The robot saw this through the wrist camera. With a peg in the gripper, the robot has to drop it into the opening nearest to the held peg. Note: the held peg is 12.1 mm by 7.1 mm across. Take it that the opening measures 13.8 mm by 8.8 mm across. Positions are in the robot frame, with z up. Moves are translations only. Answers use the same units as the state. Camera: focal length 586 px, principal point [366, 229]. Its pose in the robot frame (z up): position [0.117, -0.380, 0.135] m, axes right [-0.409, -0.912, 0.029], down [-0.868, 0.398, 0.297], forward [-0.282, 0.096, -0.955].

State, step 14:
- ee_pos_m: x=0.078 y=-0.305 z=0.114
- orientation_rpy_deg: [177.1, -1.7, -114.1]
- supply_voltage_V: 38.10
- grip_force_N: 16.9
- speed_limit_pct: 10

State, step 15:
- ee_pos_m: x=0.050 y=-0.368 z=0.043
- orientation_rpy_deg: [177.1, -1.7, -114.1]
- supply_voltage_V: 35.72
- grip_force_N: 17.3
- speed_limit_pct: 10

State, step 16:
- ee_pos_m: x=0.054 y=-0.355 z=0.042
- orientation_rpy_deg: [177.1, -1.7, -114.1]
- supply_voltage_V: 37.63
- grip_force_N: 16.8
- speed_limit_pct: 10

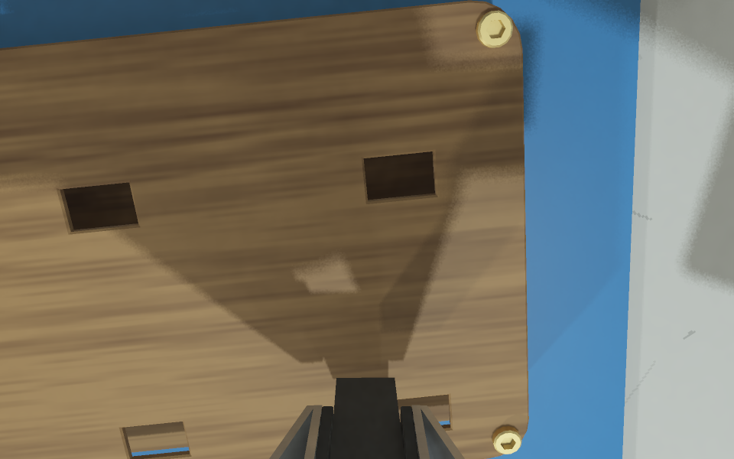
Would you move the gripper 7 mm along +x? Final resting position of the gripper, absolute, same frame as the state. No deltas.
x=0.061 y=-0.355 z=0.042
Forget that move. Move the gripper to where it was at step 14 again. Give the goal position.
x=0.078 y=-0.305 z=0.114
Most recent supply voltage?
37.63 V
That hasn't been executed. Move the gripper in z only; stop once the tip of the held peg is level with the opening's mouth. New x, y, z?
x=0.054 y=-0.355 z=0.035
